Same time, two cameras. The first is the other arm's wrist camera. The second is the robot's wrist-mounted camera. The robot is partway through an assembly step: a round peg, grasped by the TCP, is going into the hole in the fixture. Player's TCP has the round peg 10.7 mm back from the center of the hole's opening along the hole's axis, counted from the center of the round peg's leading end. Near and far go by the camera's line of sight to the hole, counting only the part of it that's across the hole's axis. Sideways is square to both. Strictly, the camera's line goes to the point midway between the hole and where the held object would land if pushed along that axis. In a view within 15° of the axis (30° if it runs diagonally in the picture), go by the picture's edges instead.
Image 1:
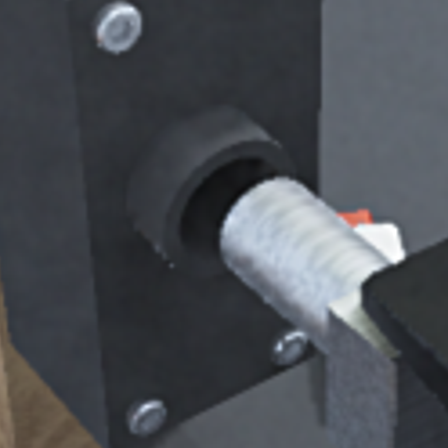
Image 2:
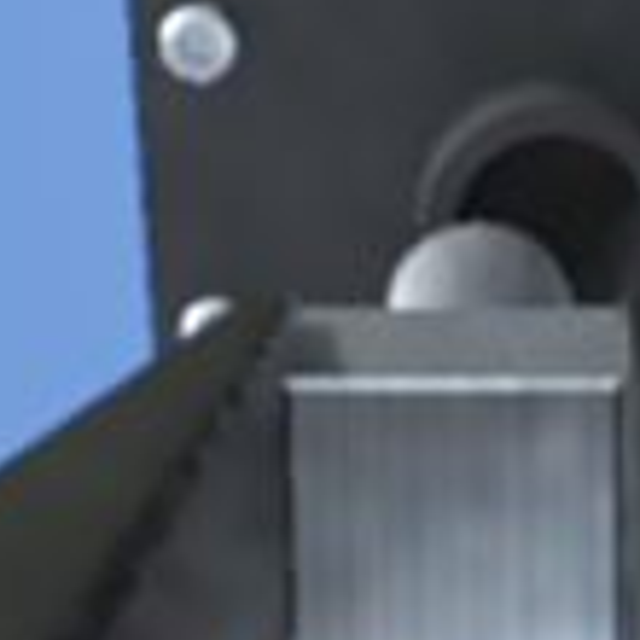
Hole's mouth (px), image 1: (230, 209)
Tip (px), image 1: (266, 227)
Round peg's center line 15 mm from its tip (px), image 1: (343, 293)
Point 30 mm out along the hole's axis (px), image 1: (380, 352)
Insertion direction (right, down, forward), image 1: [-0.60, -0.60, 0.53]
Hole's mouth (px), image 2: (552, 229)
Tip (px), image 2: (480, 309)
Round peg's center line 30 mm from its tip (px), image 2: (459, 491)
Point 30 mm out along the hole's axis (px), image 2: (580, 380)
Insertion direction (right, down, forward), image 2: [-0.07, -0.25, 0.97]
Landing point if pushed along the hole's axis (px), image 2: (476, 260)
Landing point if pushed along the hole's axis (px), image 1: (214, 178)

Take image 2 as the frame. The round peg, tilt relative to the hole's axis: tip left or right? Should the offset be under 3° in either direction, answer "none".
Right

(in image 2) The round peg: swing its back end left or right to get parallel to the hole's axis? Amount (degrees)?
Right, 3.9°

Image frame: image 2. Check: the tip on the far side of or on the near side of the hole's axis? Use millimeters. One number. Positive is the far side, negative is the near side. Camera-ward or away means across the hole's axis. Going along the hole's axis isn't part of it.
2

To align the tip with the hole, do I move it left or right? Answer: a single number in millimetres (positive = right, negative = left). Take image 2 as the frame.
6

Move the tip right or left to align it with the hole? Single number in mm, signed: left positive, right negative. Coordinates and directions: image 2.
-6
